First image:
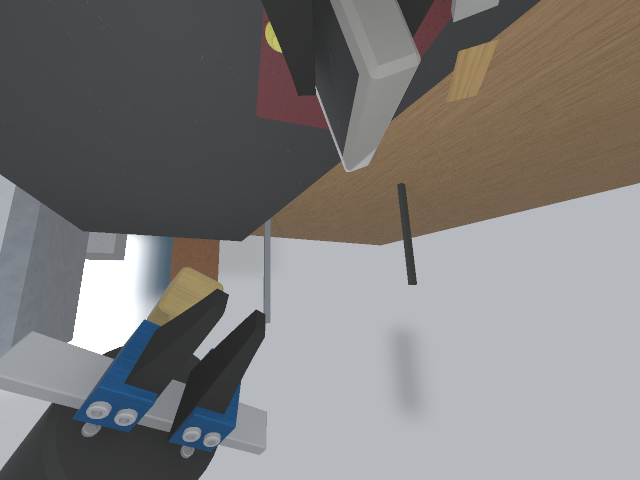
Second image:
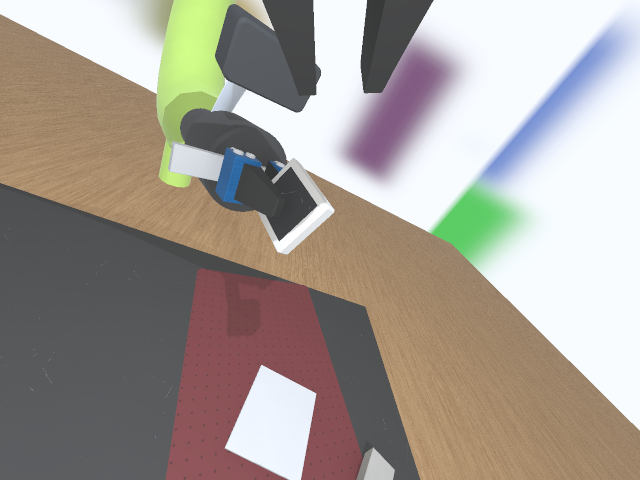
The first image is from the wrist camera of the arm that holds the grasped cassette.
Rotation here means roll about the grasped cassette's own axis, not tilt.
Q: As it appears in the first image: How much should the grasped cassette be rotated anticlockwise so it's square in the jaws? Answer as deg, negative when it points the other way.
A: -18

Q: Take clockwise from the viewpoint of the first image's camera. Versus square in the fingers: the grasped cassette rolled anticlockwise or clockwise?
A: anticlockwise

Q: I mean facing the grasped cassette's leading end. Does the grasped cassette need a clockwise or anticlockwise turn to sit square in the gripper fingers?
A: anticlockwise

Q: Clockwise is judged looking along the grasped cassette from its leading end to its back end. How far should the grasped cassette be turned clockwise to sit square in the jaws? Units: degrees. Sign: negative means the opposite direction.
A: -18
